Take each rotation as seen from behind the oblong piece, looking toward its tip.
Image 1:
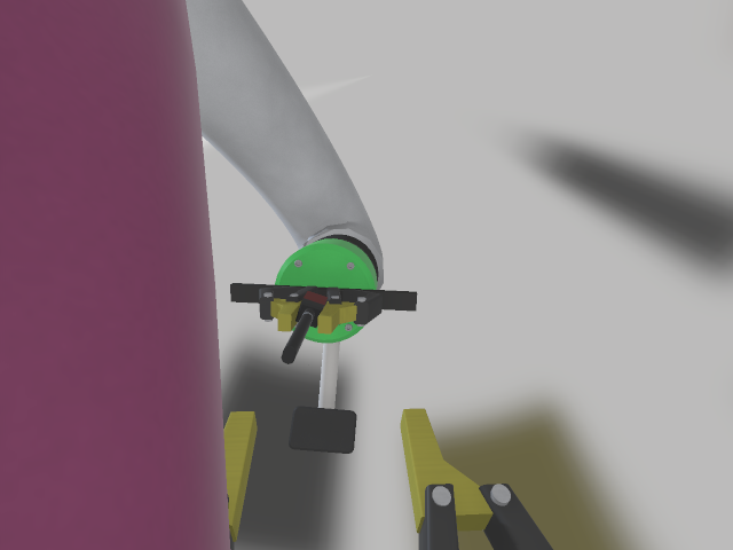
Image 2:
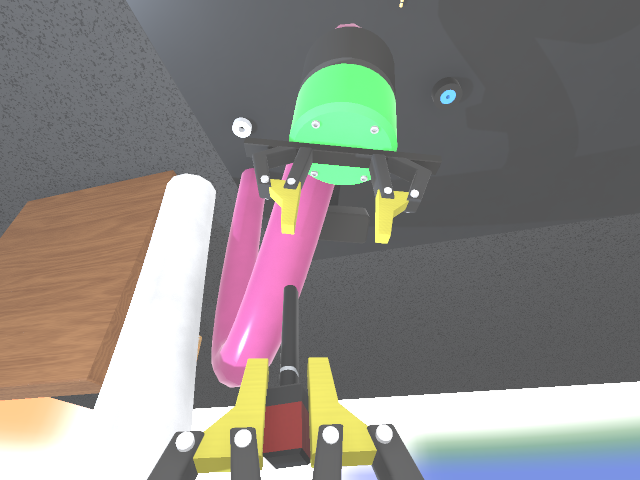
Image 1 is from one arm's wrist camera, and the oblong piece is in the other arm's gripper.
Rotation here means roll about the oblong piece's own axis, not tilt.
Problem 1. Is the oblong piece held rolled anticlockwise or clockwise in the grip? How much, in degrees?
17 deg anticlockwise
